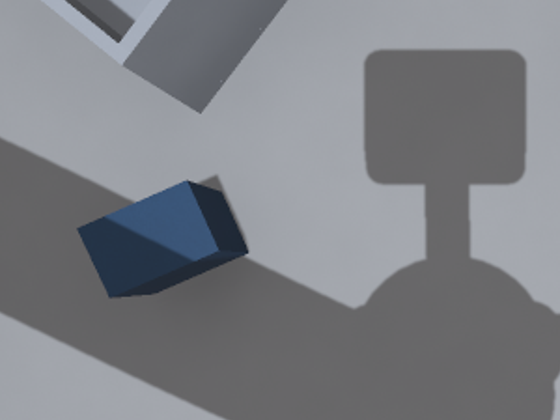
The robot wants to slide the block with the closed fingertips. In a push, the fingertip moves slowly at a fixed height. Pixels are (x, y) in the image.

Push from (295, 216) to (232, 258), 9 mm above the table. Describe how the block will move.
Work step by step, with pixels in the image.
In the image, it goes mostly left.
The center of mass is at (169, 241). Projected to the push's height, it's at (177, 242).
The push's line passes below the center of mass.
Pushing left, below the center of mass, turns it clockwise.
Answer: It slides, and turns clockwise by about 45° (seen from above).
